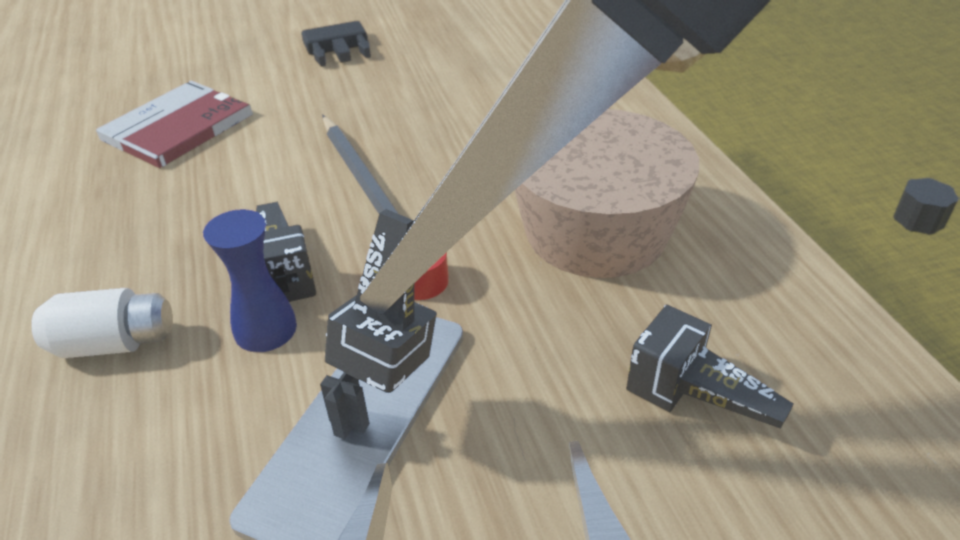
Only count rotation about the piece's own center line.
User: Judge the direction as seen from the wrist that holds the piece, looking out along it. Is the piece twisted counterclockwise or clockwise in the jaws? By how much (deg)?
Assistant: 16° clockwise

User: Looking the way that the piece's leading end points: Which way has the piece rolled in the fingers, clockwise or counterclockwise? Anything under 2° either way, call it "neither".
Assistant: clockwise

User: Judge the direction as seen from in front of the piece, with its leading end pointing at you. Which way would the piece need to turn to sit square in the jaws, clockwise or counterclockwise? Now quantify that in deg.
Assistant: 16° clockwise

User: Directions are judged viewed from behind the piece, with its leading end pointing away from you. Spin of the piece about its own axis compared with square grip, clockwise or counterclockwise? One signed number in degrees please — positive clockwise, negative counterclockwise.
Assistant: 16
